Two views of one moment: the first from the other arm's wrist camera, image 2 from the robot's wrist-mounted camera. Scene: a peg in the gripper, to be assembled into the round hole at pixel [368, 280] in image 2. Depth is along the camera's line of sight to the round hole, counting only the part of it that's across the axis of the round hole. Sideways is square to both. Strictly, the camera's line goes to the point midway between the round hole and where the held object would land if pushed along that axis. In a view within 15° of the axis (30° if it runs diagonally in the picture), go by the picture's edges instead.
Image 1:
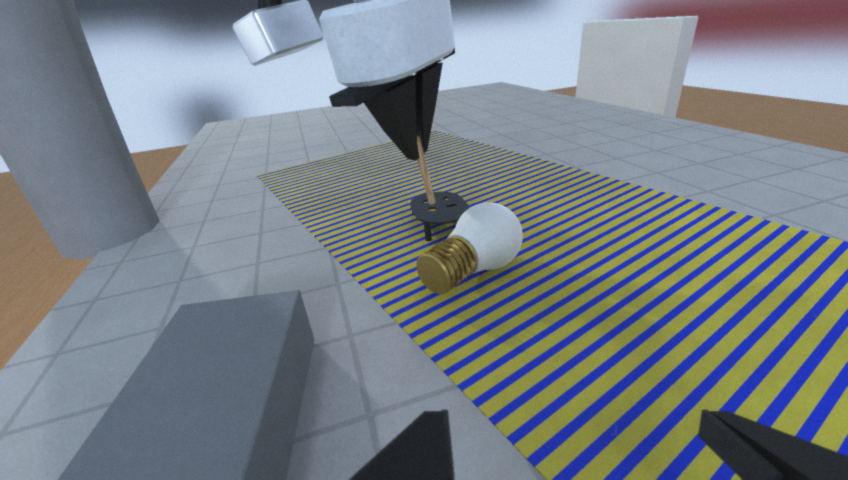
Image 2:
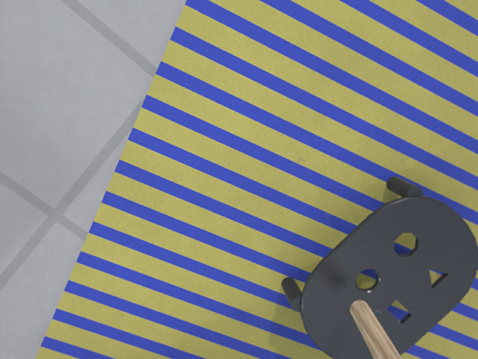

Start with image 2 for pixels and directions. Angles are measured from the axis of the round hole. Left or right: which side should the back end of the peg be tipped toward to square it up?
Right
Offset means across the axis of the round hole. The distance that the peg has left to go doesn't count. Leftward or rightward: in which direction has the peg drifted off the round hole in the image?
Leftward
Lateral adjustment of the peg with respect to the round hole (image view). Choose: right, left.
Right
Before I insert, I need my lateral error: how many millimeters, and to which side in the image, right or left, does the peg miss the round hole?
7 mm, left
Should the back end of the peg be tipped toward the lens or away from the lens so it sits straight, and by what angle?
Away from the lens, 9°
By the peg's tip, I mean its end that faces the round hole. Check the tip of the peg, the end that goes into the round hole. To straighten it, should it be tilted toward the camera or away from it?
Toward the camera
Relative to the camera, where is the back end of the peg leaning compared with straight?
Toward the camera
